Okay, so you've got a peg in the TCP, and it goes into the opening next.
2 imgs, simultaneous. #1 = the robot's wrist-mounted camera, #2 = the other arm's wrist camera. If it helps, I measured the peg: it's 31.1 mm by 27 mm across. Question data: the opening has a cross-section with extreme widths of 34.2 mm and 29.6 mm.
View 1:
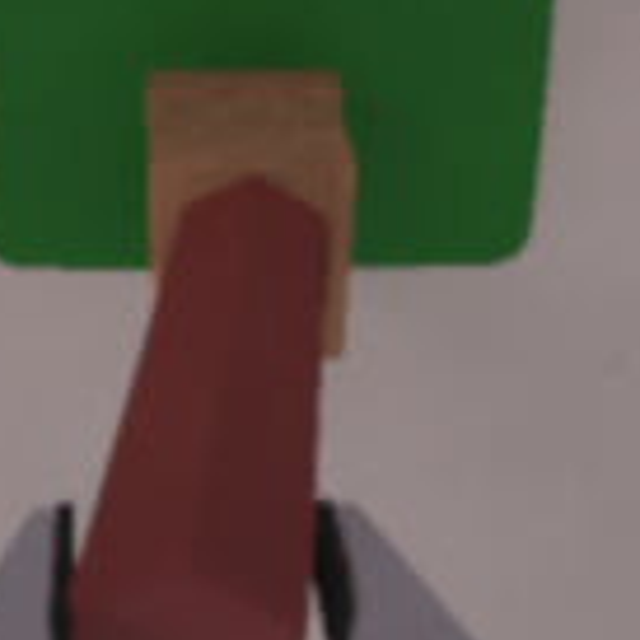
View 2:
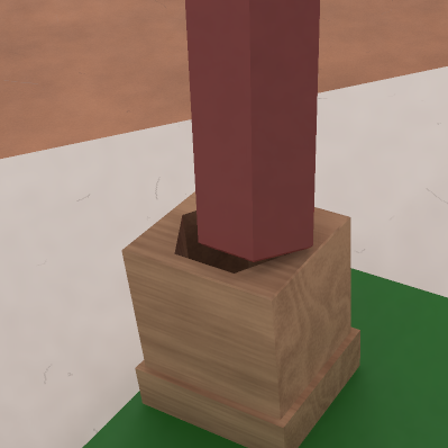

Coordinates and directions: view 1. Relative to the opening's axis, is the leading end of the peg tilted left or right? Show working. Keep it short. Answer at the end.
Leading end at [252, 245]
50 mm back along its center line: [230, 389]
If it were straight, that would be at [267, 389]
The difference has a component of 36.6 px left
At about 6.55 px/mm, that's 36.6 / 6.55 = 5.6 mm
Its tail end leans asin(5.6 / 50) = 6° that way, so its leading end points right
Final answer: Right
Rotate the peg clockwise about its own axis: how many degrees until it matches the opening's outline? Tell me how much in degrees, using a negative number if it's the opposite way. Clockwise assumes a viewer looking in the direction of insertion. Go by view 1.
-1
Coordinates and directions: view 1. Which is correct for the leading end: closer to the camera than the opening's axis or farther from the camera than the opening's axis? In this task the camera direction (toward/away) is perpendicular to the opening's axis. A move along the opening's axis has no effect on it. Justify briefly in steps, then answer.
View 1: leading end at [252, 245], opening at [252, 268]
View 2: leading end at [258, 232], opening at [238, 232]
Let g be the gap along the axis, d the offset away from view 1's camera, and s the offset to the right in view 1
s ≈ 0.6 mm
In view 1 it looks -4.4 mm out along the axis: 0.46 g + 0.89 d = -4.4
In view 2 it looks -0.6 mm out along the axis: 0.83 g + 0.28 d - 0.48 s = -0.6
Solving: g = 1.6 mm, d = -5.8 mm
Final answer: Closer
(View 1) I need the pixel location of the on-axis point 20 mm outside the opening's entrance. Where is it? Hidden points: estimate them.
[257, 320]
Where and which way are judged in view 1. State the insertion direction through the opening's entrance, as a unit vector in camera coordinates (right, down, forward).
[0.06, -0.33, 0.94]
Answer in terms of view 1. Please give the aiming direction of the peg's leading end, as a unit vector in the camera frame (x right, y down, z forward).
[0.17, -0.33, 0.93]
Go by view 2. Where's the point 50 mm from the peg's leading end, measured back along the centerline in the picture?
[255, 23]
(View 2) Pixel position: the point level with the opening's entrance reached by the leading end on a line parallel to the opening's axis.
[258, 238]
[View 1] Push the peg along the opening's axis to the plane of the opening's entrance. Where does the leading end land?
[252, 241]
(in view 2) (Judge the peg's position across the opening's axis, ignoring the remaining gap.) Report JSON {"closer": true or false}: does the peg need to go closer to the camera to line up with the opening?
{"closer": false}
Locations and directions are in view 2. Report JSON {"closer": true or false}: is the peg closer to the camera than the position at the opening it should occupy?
{"closer": true}
